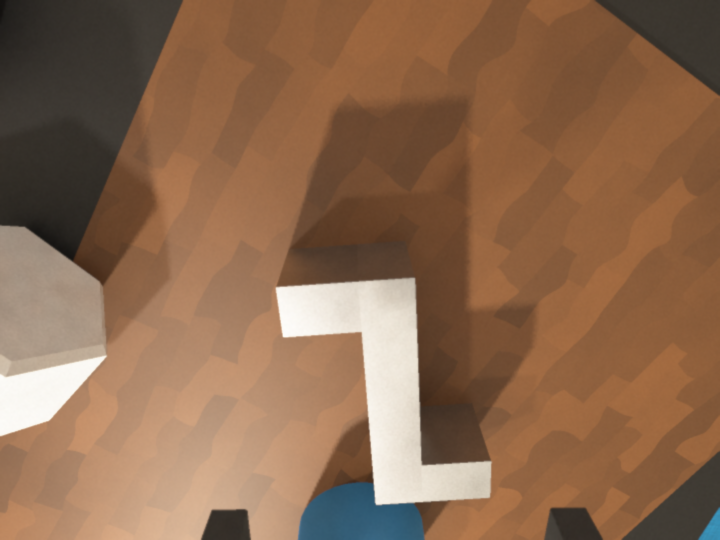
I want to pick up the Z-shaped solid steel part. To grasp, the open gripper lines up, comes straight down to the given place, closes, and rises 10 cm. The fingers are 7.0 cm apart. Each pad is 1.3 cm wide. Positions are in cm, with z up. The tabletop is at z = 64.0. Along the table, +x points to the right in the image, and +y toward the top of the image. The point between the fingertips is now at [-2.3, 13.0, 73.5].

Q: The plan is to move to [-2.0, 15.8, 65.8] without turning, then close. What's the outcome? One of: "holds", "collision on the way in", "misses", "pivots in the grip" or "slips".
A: collision on the way in
